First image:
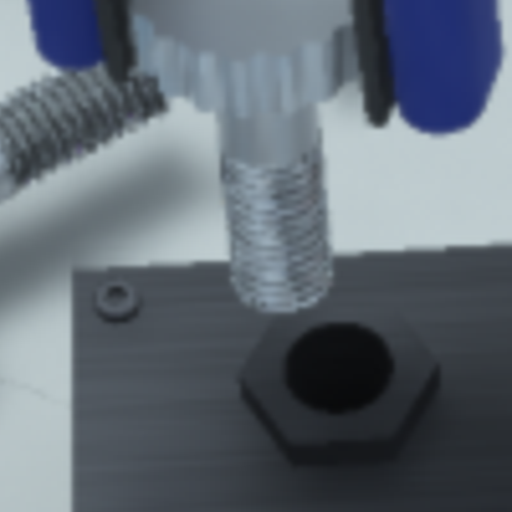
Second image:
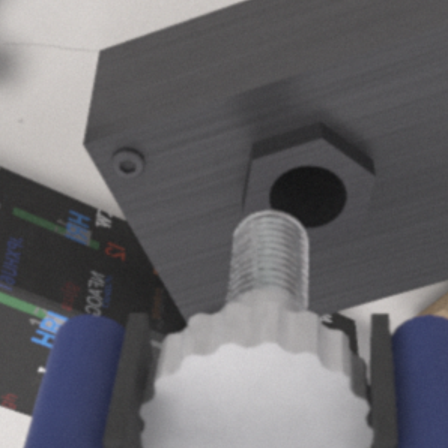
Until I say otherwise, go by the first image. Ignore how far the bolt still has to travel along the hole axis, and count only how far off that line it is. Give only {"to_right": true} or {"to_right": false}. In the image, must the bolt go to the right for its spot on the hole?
{"to_right": true}
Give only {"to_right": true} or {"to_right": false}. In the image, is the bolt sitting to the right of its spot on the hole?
{"to_right": false}
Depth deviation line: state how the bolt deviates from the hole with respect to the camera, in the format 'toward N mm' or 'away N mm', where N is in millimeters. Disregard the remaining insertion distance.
away 3.9 mm
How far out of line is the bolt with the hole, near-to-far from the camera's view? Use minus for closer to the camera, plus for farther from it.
+3.9 mm
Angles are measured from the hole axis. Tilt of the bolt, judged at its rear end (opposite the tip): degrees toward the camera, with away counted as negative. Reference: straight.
-9°
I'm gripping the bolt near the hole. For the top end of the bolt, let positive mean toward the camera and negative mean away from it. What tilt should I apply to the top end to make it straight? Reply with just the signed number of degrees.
9
